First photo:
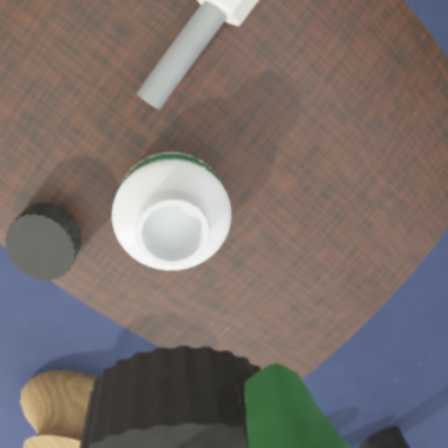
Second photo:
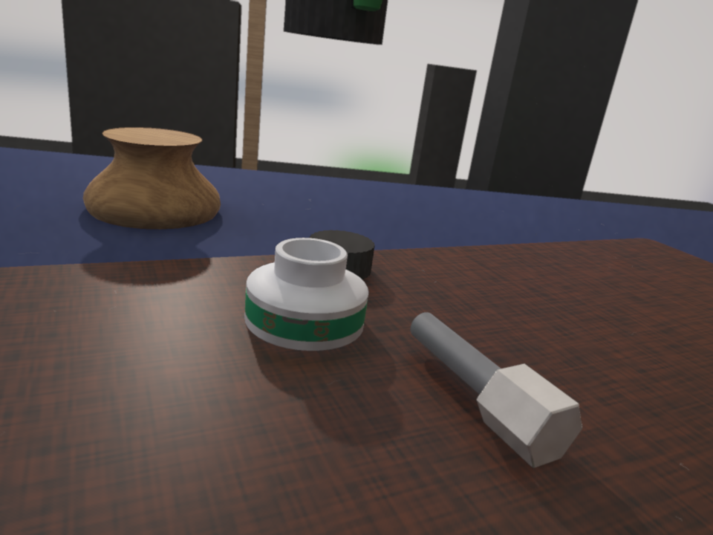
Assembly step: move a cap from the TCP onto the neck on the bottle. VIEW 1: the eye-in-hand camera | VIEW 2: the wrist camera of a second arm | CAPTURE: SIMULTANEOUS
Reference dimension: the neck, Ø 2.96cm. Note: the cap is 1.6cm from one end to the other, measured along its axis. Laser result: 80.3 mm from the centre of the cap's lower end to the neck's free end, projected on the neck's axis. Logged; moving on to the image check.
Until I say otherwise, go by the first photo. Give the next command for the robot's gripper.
It's lined up and straight, so guide it straight on.
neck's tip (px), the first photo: [172, 234]
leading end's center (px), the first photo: [181, 406]
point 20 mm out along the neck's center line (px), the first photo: [174, 259]
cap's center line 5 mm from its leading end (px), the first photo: [182, 427]
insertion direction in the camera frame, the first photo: [-0.02, -0.25, 0.97]
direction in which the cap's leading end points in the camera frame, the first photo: [-0.02, -0.25, 0.97]
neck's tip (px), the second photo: [311, 249]
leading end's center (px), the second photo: [333, 38]
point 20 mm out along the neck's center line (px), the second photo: [316, 202]
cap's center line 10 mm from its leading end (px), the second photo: [336, 7]
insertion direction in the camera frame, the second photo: [-0.12, 0.92, 0.37]
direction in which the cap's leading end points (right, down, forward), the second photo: [-0.12, 0.92, 0.37]
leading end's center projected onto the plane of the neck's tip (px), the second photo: [312, 249]
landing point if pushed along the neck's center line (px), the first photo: [172, 234]
